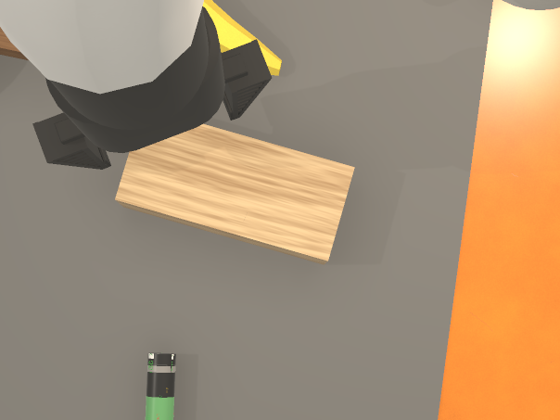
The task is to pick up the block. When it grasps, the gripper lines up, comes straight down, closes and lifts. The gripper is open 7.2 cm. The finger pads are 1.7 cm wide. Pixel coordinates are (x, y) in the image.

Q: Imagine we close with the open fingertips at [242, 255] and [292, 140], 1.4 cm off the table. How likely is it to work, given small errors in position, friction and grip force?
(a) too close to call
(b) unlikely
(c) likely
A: c
